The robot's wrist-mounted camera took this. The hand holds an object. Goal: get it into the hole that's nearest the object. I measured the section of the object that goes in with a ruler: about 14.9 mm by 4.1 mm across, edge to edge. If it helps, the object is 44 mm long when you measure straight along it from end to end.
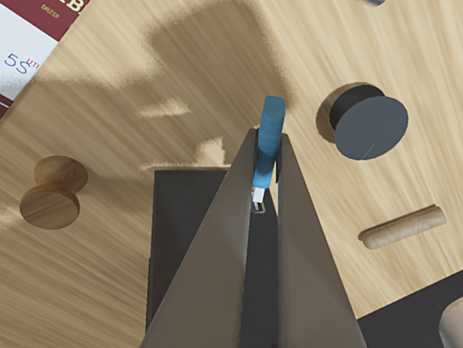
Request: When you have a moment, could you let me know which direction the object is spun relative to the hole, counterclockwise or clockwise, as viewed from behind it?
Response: Clockwise

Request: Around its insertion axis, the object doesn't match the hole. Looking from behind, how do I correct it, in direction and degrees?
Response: Counter-clockwise by 13°

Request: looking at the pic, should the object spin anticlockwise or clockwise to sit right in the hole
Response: anticlockwise
